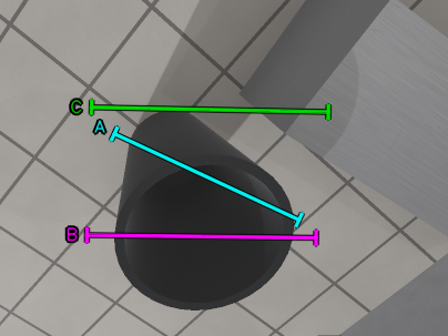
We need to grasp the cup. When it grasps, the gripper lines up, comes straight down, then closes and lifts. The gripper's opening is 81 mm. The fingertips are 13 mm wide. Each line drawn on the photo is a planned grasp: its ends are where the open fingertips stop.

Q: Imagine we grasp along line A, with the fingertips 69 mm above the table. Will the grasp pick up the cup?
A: Yes
